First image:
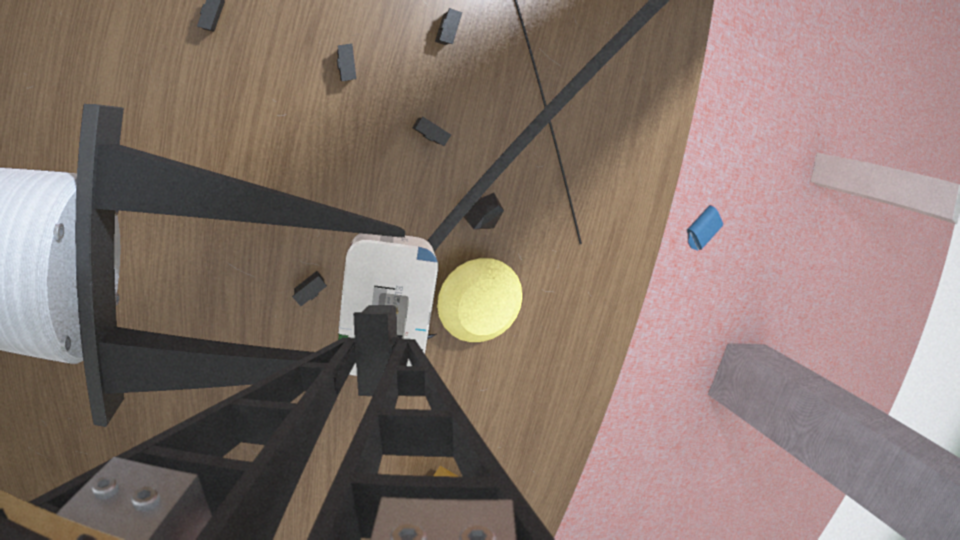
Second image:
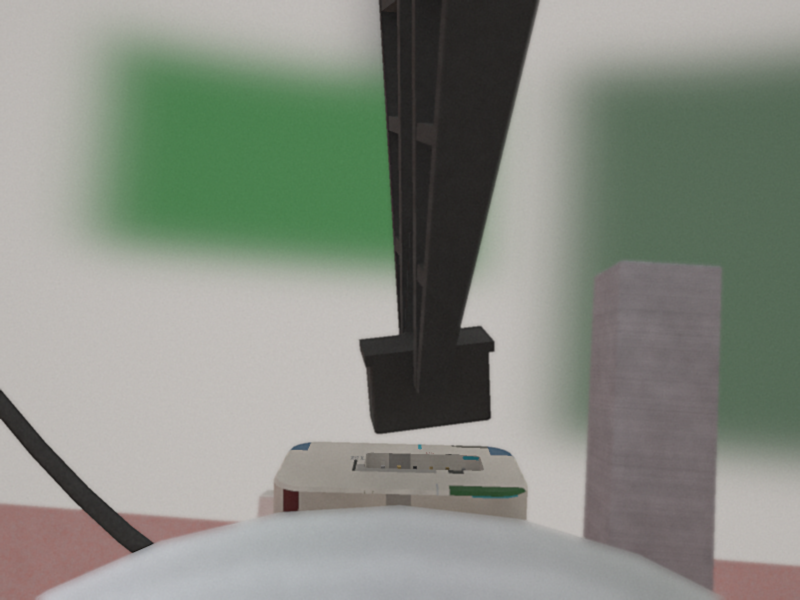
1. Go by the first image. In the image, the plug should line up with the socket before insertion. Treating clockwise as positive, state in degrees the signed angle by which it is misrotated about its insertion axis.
-9°
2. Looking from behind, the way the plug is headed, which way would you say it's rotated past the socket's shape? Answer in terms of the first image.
Counterclockwise.
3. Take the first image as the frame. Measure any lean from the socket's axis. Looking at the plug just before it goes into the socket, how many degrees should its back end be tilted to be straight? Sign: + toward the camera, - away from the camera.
-6°
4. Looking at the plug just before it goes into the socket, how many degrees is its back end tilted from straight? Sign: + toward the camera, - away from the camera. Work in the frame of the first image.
+6°
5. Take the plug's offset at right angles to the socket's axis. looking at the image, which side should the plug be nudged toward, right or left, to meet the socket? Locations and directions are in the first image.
right
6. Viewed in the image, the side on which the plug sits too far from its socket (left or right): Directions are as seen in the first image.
Left
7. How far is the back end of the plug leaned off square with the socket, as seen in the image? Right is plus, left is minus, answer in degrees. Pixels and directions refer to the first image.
-10°
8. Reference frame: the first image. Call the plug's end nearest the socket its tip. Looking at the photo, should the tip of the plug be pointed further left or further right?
It should be pointed further left.
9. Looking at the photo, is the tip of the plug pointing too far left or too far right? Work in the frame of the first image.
It's pointing too far right.
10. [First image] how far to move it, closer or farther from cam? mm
closer, 0.6 mm
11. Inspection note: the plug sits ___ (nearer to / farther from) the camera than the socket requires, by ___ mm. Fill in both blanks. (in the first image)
Farther from, 0.6 mm
